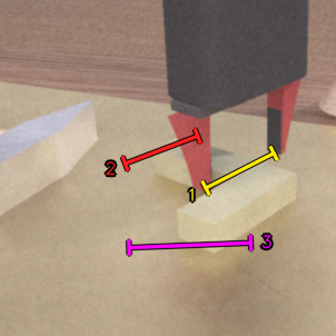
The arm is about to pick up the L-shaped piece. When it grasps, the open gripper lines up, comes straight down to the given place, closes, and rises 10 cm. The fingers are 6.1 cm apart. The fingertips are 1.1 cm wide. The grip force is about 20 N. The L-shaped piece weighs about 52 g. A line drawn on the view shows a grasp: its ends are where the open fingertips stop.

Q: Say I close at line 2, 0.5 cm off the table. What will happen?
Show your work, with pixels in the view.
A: Open fingertips: (125, 163) and (197, 136)
Way in: clear.
Between the pads: nothing. They close 0.8 cm to the side of it.
Answer: The fingers miss it, and close on air.
